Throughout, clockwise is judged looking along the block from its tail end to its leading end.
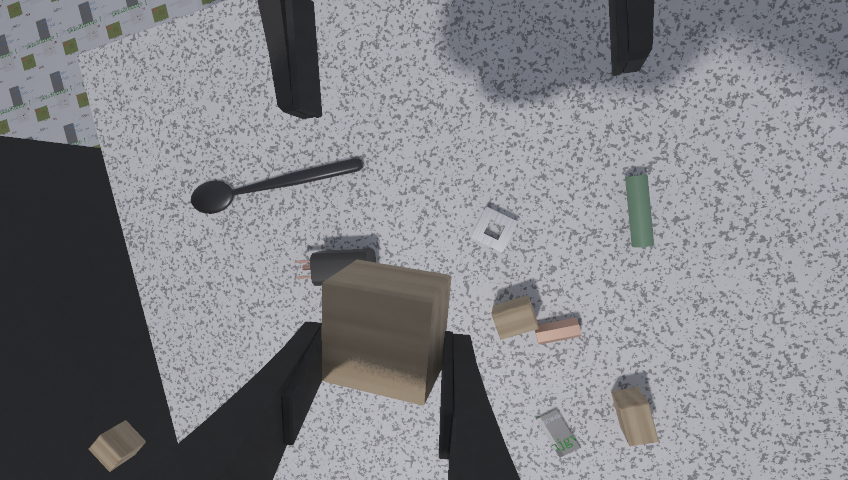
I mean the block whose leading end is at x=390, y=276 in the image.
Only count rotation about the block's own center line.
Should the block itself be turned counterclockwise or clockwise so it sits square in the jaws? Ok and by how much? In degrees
13° clockwise
